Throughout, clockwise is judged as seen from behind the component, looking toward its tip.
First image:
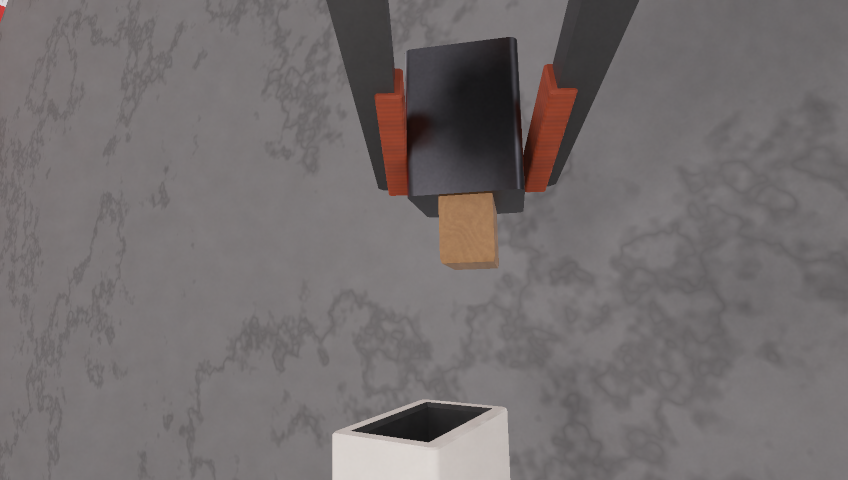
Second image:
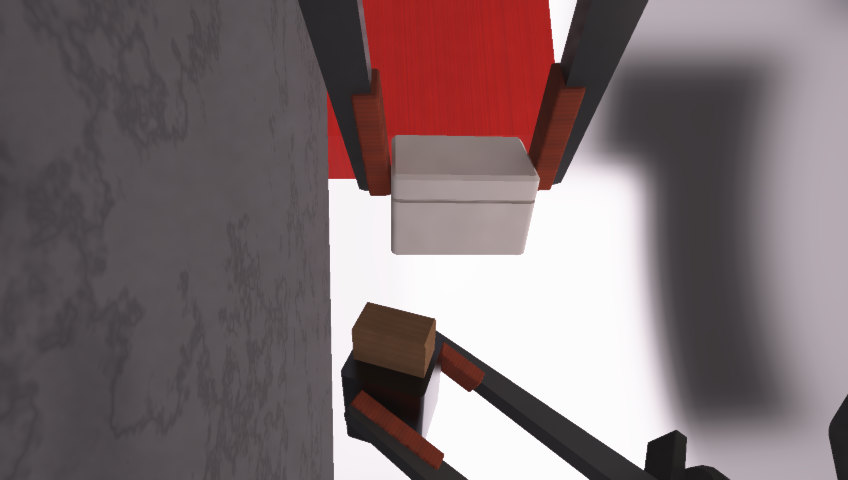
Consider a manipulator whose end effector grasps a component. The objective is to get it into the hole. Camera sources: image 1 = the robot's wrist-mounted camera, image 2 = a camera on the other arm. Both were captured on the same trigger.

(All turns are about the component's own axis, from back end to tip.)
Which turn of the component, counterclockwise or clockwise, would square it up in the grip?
Counterclockwise
